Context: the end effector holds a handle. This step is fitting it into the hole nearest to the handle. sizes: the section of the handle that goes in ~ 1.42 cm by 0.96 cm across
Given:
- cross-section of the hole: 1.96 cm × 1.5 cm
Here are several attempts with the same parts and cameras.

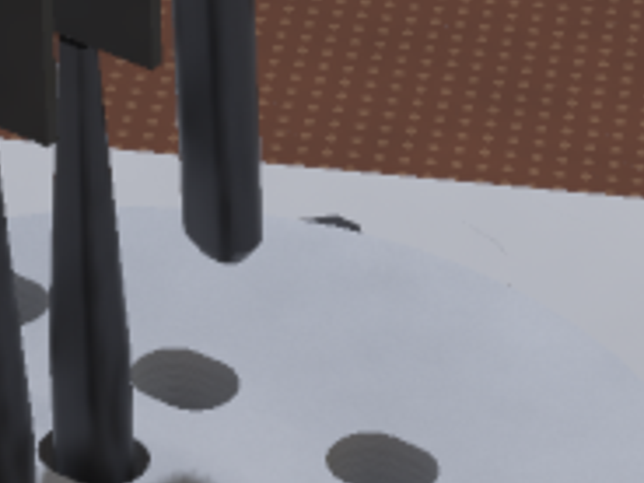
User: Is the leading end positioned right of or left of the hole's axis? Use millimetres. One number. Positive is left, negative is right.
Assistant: -6.8
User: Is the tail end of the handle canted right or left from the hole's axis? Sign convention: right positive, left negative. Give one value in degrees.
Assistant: -2
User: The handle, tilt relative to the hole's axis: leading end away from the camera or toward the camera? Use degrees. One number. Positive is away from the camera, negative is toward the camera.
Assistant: 2
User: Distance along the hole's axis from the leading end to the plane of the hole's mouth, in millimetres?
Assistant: 27.7 mm

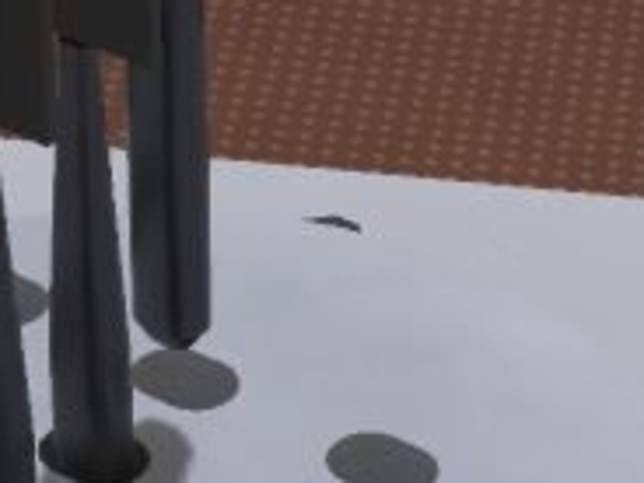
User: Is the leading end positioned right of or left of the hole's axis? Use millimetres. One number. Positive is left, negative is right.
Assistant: 2.0
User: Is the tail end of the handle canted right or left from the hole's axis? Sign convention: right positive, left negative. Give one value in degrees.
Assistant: 0
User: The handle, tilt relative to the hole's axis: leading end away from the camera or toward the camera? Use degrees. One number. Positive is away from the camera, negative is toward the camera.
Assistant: 0
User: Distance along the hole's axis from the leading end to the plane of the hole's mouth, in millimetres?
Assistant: 11.3 mm

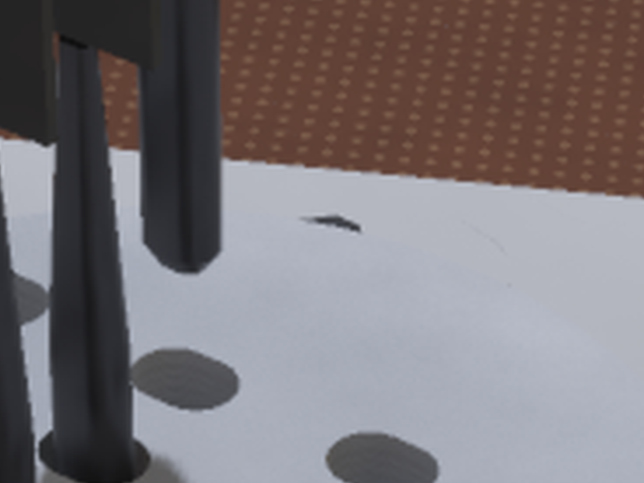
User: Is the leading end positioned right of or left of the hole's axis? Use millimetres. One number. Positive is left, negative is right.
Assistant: 0.0
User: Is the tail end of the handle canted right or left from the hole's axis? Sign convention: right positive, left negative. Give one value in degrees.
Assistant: 0
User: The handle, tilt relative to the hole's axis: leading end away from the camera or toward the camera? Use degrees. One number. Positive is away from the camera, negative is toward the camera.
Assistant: 0
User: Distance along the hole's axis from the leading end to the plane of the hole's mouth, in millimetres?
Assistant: 24.2 mm

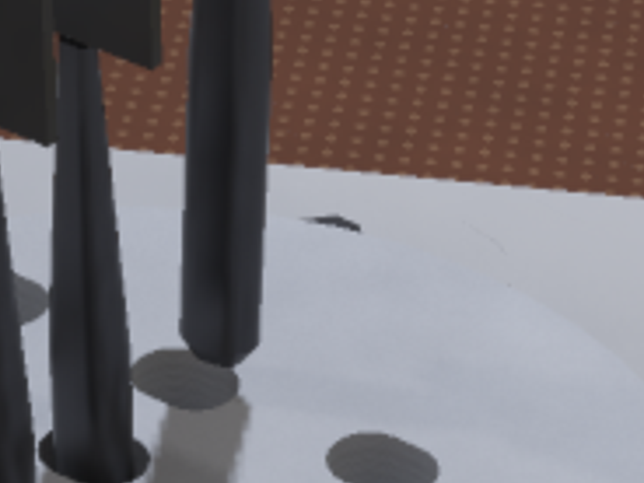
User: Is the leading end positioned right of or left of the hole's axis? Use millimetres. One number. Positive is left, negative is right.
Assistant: -5.8
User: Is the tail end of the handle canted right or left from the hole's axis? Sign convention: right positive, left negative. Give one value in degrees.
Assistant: 3
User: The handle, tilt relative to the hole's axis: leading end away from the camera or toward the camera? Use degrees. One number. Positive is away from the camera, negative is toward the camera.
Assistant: -5
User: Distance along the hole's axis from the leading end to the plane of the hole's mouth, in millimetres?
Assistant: 4.7 mm

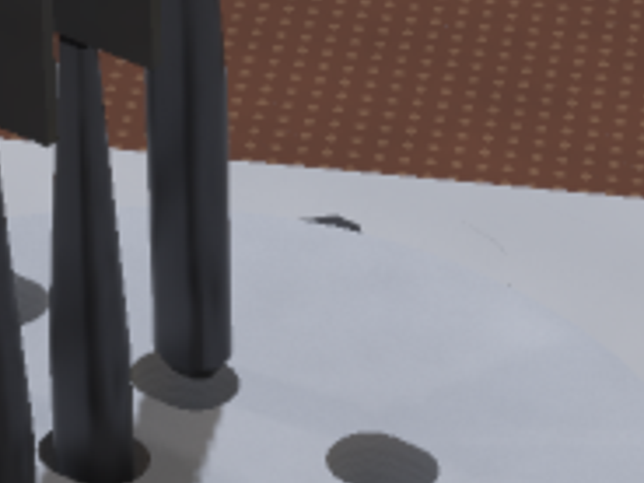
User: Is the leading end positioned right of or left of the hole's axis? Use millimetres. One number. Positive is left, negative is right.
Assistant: -1.5
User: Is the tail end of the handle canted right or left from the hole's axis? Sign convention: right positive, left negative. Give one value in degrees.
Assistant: 0
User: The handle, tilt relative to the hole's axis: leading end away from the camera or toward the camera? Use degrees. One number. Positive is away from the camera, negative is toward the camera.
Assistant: 0
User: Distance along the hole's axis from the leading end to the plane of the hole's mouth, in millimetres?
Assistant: 1.5 mm

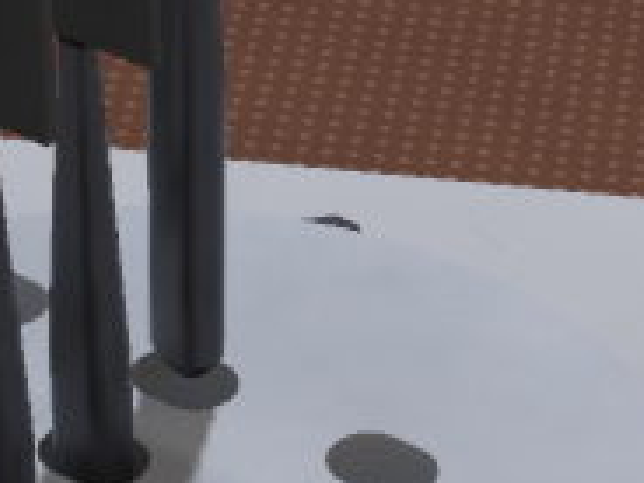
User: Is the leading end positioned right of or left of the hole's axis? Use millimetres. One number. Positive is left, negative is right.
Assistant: -0.5
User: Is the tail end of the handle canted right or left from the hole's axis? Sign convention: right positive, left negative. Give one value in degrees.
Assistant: 1
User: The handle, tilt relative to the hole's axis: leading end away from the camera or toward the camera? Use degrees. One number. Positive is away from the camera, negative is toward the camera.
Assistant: -2
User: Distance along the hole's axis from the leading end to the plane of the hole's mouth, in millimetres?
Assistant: 2.4 mm
